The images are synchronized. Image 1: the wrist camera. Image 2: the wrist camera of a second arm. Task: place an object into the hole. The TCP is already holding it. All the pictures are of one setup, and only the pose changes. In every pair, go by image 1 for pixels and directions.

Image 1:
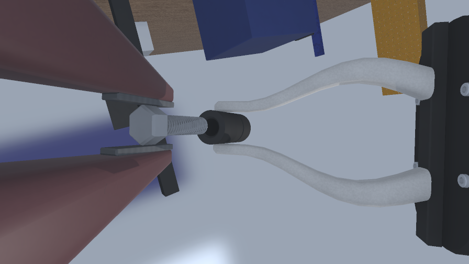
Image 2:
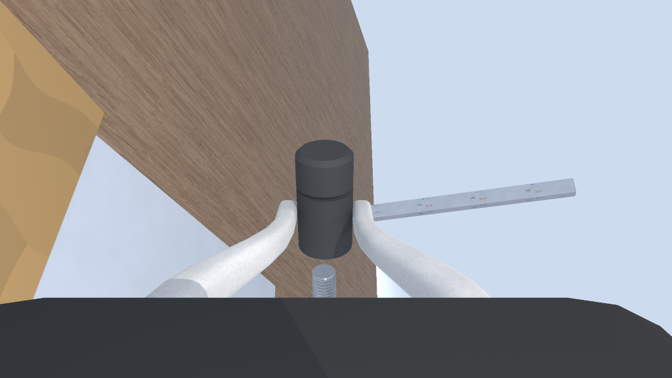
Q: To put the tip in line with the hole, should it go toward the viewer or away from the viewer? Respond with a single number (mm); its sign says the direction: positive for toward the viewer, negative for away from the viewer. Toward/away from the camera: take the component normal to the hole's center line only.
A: -1
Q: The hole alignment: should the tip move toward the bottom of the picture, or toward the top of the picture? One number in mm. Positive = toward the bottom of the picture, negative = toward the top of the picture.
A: 1
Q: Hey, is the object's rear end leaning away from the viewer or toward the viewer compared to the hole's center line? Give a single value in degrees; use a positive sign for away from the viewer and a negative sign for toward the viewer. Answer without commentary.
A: 2
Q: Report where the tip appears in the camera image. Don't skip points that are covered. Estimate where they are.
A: (201, 125)
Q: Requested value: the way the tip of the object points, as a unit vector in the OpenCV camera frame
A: [0.49, 0.00, 0.87]

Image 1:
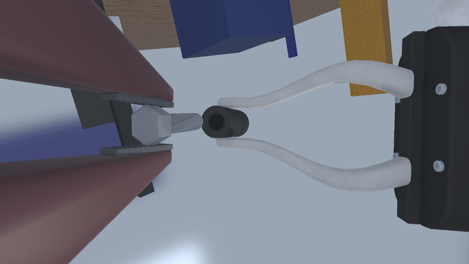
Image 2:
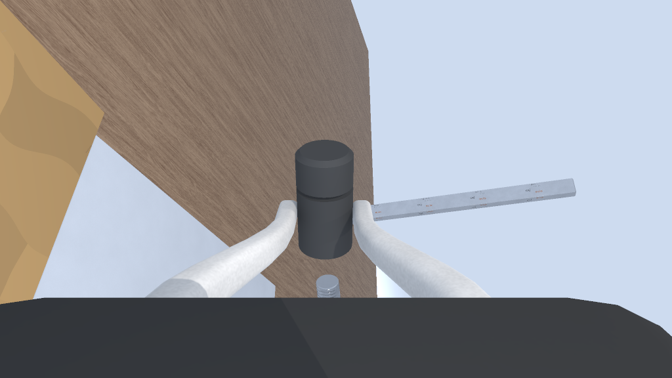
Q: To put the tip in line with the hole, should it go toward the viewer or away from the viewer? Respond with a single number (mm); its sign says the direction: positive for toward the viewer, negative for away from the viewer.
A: 2
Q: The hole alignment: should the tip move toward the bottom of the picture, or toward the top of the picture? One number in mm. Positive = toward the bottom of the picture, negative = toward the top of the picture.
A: -1
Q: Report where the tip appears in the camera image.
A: (195, 121)
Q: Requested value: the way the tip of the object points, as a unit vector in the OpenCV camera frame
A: [0.36, -0.07, 0.93]

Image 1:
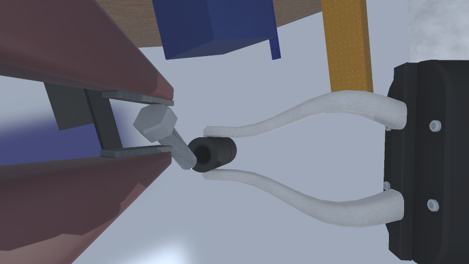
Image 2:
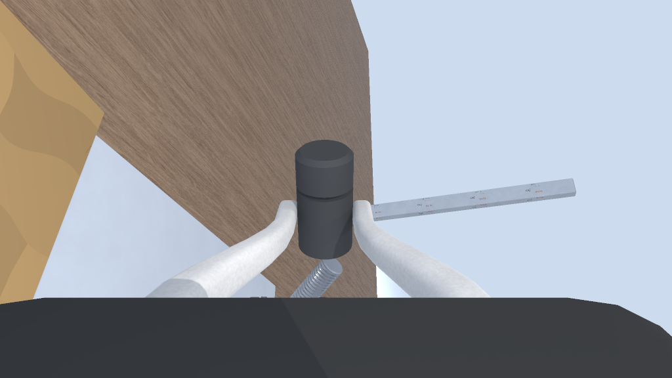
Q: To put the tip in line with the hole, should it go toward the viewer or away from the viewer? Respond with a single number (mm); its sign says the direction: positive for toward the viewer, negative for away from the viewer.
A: 2
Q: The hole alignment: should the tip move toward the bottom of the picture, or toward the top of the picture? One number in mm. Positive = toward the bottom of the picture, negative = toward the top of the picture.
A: -2
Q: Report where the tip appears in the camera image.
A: (188, 162)
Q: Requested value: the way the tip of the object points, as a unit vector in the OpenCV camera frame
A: [0.24, 0.58, 0.78]

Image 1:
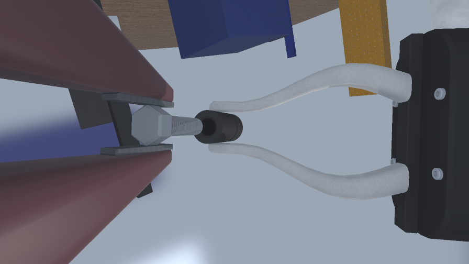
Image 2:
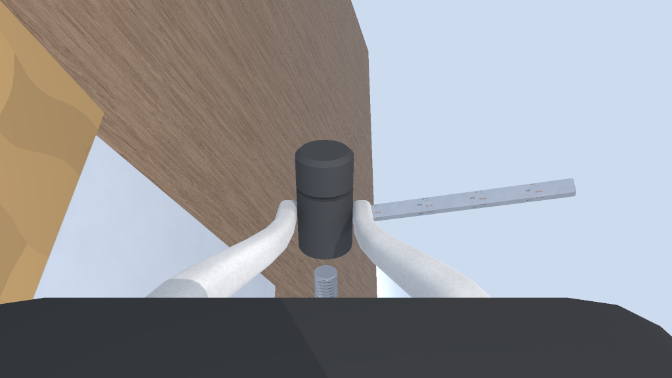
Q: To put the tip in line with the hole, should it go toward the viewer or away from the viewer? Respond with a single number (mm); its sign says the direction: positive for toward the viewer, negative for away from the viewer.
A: 0
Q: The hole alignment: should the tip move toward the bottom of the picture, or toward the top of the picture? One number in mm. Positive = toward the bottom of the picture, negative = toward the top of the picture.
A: 0
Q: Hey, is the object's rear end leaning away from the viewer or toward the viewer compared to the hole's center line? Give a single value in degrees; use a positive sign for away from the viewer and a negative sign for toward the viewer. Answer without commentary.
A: 0
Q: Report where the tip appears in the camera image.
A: (195, 126)
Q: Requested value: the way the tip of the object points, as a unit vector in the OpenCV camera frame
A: [0.36, 0.01, 0.93]

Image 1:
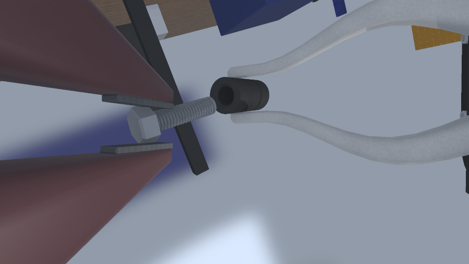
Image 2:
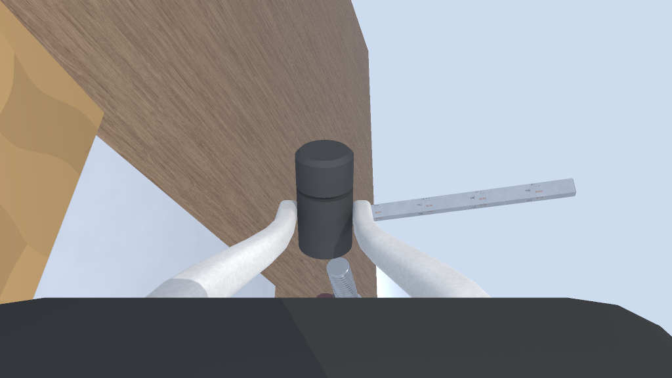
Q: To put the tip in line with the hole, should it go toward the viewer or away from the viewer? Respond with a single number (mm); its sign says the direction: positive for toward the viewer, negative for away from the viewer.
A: 1
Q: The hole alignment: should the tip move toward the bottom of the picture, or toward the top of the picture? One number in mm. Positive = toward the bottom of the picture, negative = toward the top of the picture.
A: -4
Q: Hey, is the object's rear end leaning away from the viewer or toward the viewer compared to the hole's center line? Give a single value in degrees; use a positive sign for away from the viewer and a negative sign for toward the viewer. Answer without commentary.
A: 17
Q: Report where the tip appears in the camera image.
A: (211, 105)
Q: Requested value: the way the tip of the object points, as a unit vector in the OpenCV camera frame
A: [0.73, -0.29, 0.62]

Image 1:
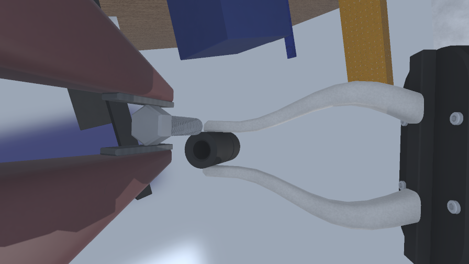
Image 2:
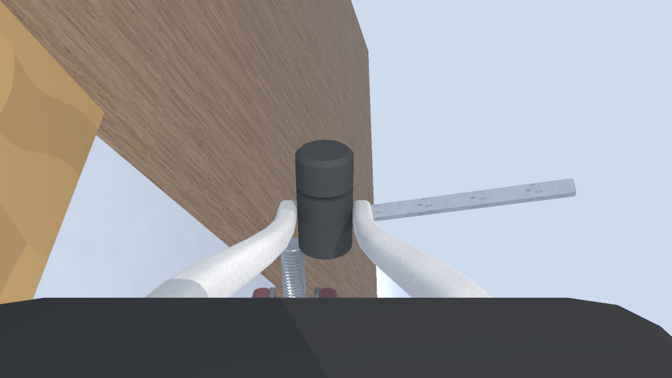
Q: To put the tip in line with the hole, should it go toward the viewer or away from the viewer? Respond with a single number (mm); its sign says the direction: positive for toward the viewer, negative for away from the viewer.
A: 1
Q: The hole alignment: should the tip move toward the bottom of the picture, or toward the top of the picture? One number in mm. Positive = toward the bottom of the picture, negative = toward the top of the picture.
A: 11
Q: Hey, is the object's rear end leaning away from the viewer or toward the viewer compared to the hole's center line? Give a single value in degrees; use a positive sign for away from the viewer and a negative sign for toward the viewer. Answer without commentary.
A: 0
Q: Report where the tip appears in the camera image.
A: (195, 126)
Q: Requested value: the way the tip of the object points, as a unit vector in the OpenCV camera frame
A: [0.36, 0.01, 0.93]
